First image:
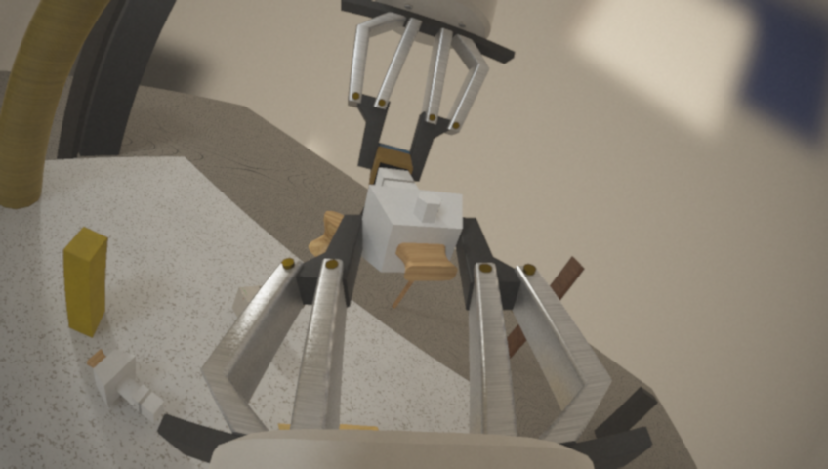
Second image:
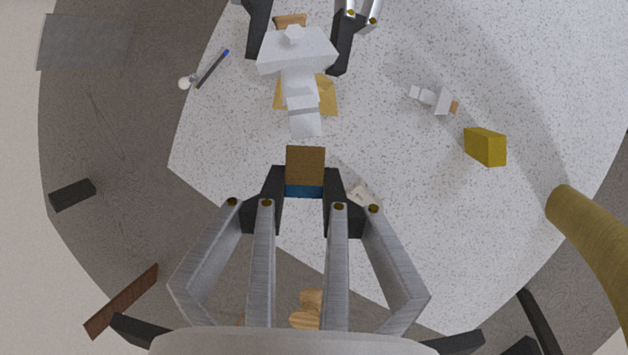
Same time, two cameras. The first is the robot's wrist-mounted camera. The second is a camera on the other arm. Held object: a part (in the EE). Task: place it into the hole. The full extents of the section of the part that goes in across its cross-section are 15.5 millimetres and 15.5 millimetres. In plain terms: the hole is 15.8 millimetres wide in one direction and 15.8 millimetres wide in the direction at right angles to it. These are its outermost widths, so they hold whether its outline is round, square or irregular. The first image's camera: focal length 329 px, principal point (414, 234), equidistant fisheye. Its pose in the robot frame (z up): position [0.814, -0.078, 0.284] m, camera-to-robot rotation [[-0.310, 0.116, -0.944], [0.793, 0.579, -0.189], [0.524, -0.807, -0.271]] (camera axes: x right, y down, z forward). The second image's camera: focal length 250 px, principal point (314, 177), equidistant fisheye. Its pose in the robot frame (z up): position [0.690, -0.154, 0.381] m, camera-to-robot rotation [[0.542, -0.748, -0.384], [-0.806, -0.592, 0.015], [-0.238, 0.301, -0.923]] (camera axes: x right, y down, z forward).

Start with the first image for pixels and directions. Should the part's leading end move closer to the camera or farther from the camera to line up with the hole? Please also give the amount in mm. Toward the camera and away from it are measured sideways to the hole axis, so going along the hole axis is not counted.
0.0 mm
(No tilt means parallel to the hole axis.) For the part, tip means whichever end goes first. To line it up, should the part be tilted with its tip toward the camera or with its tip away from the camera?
Tilt it 2.6° with its tip away from the camera.
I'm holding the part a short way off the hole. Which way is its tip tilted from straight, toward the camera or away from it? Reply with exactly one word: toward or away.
toward
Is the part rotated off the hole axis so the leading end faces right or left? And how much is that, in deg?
left, 10.8°
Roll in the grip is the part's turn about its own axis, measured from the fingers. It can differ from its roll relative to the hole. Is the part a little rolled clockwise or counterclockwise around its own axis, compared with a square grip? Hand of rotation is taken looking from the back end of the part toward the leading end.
clockwise
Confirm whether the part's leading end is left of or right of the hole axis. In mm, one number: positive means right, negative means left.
0.0
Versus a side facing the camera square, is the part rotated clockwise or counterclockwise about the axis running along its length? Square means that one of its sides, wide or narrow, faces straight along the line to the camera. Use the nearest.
clockwise
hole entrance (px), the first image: (390, 178)
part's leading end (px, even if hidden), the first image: (390, 182)
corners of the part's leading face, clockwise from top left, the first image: (379, 168), (406, 171), (400, 195), (374, 193)
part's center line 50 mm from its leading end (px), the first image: (415, 238)
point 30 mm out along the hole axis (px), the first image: (391, 206)
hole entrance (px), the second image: (306, 145)
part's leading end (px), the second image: (306, 137)
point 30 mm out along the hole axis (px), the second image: (309, 90)
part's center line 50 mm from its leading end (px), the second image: (294, 49)
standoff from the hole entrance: 4.3 mm
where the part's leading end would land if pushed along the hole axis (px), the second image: (306, 145)
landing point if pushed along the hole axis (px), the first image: (390, 178)
